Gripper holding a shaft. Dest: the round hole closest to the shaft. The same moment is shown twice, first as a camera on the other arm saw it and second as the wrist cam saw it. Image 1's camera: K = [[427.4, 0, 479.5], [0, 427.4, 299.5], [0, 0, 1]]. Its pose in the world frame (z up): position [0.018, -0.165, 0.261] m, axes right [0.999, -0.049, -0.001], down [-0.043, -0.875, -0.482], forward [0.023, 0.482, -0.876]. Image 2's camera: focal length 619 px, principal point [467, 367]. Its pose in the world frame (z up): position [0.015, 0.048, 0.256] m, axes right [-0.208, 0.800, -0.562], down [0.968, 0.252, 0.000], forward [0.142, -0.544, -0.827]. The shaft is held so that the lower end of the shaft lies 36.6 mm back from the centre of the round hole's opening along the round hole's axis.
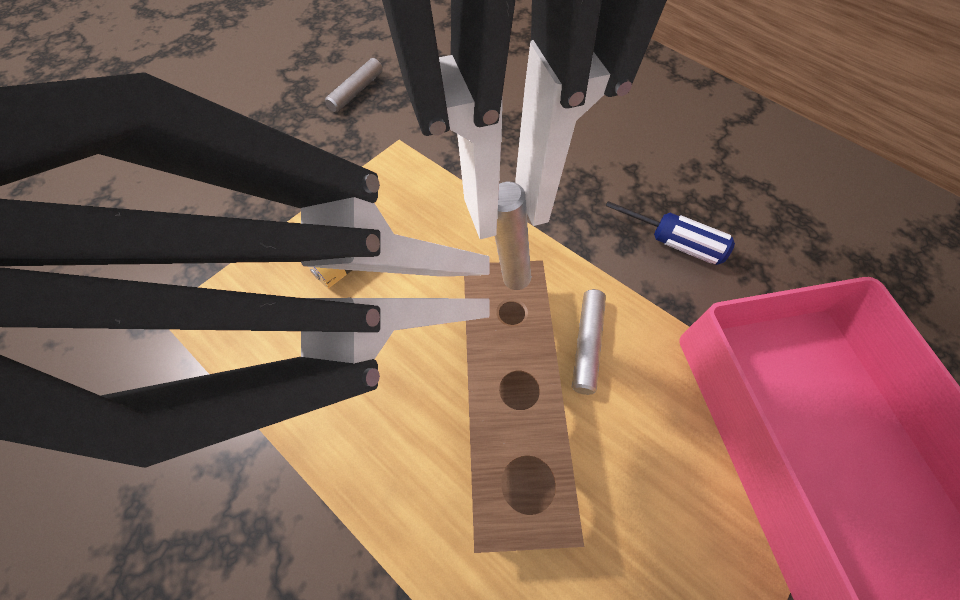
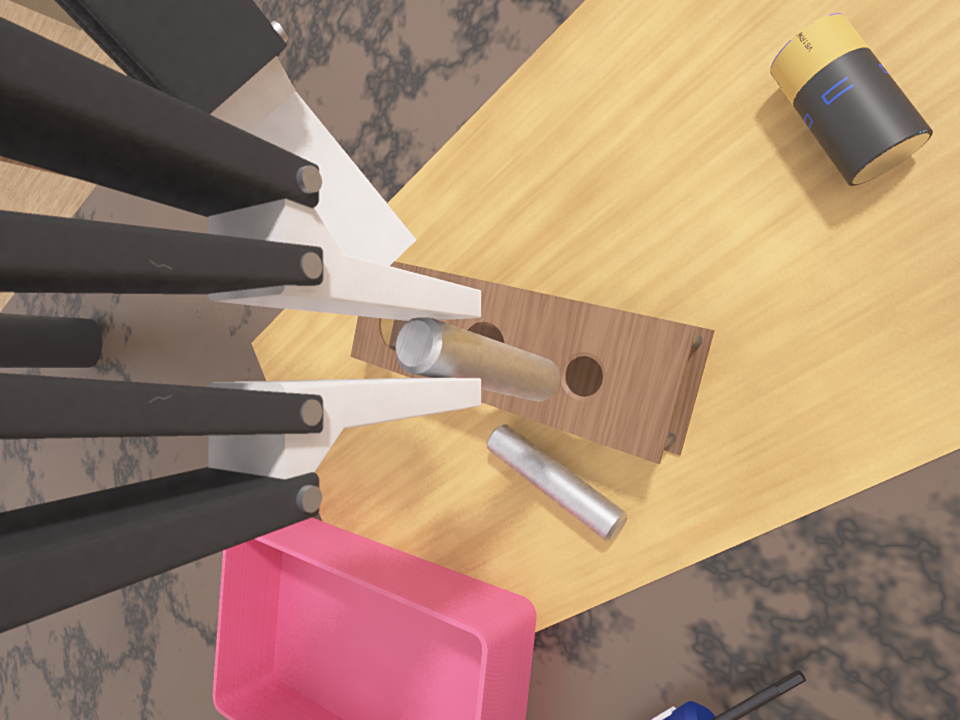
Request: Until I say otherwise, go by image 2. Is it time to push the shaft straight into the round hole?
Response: No. Swing the shaft's tail end 9 degrees down in the image, pivoting on its tip. Shift the shaft 0.09 cm up in the image and 0.11 cm away from the camera. Then slide it straight in.
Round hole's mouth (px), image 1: [512, 312]
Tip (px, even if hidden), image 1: [517, 278]
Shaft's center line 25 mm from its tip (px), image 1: [513, 254]
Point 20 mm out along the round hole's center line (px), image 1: [514, 296]
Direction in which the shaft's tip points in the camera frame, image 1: [0.14, 0.43, 0.89]
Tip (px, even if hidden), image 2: [542, 380]
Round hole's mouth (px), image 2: [582, 376]
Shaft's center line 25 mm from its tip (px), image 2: [504, 369]
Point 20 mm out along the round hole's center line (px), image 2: [560, 377]
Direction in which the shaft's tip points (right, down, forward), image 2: [0.56, 0.15, 0.81]
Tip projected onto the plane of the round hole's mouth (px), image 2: [585, 378]
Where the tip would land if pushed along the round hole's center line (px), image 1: [512, 310]
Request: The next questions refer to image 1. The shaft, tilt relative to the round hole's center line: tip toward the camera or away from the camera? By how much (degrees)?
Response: 4 degrees away
